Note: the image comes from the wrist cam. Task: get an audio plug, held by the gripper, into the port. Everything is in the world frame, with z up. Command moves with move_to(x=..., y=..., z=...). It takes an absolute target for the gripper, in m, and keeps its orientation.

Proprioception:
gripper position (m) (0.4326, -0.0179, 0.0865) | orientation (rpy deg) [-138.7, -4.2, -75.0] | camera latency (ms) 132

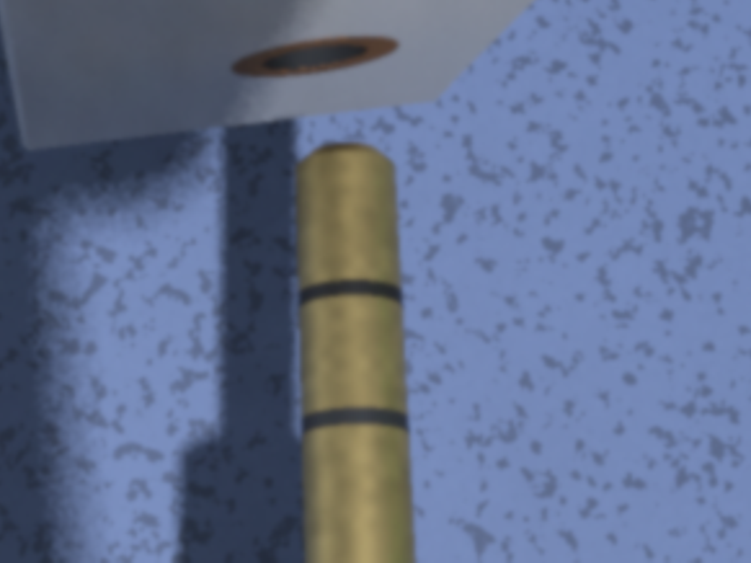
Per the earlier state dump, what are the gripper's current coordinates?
(0.4326, -0.0179, 0.0865)
